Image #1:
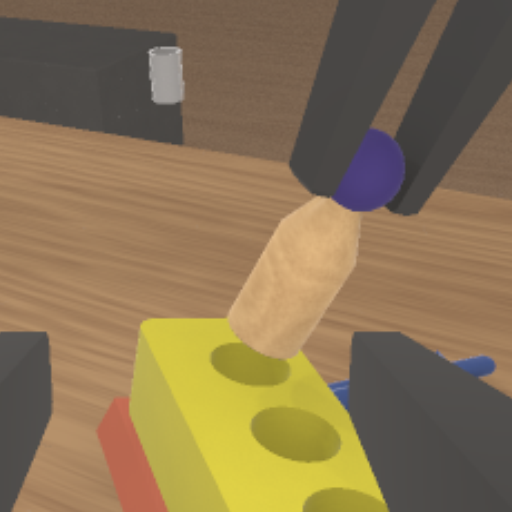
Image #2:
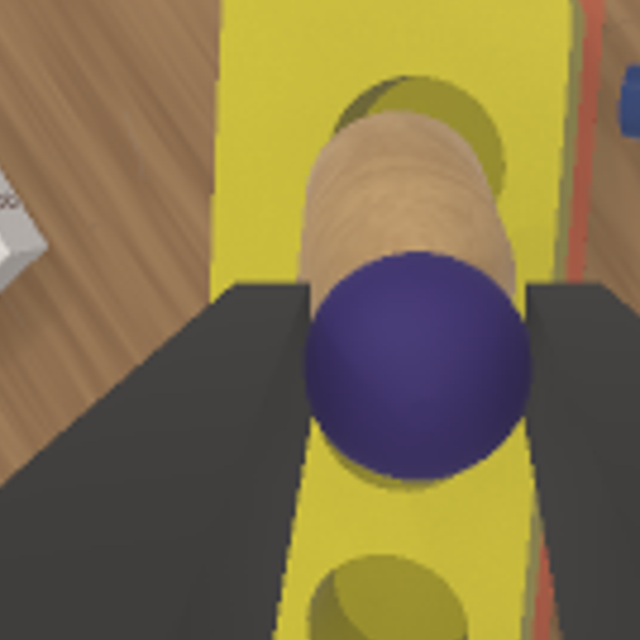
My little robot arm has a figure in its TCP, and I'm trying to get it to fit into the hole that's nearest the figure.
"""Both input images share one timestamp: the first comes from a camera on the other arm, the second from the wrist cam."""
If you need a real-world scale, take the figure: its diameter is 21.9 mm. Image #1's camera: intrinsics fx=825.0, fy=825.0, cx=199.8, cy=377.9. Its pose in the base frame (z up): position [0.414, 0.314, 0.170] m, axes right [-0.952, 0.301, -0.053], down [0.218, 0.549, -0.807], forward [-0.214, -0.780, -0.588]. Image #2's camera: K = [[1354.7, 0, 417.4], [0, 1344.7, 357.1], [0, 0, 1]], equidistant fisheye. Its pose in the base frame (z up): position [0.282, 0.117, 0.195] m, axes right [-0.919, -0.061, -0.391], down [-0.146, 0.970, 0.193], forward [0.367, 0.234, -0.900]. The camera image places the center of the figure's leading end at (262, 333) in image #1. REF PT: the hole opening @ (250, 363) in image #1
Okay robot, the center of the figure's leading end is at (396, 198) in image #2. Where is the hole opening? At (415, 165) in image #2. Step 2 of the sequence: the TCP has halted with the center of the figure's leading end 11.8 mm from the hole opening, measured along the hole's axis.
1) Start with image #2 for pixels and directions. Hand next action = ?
Tilt the figure's back end 13° left and 10° up in the image, pivoting on its leading end. Move the figure 3 mm up in the image. Then push it straight in.

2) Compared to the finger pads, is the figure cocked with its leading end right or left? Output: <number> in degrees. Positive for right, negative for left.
-3

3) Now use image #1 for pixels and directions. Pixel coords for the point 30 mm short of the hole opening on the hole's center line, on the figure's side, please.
(272, 268)

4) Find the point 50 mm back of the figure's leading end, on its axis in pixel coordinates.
(358, 176)

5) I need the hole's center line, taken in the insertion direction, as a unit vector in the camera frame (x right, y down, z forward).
[-0.16, 0.84, 0.53]

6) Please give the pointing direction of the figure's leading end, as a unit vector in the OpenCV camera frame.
[-0.42, 0.72, 0.55]

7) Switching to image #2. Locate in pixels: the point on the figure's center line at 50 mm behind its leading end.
(416, 358)

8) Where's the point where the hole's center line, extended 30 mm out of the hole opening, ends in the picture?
(365, 188)

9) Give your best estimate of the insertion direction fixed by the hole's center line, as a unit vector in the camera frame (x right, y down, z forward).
[0.18, -0.22, 0.96]

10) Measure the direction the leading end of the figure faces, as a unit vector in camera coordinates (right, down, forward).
[-0.05, -0.39, 0.92]

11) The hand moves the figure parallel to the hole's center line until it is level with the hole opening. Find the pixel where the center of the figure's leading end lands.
(413, 188)

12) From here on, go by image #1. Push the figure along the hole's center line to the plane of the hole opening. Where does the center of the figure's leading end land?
(254, 369)

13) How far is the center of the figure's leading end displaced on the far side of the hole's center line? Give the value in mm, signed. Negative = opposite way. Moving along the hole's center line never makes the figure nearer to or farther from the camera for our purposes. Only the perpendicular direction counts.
-3

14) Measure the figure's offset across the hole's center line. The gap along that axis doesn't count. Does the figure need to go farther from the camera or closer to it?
Farther from the camera, by 3 mm.
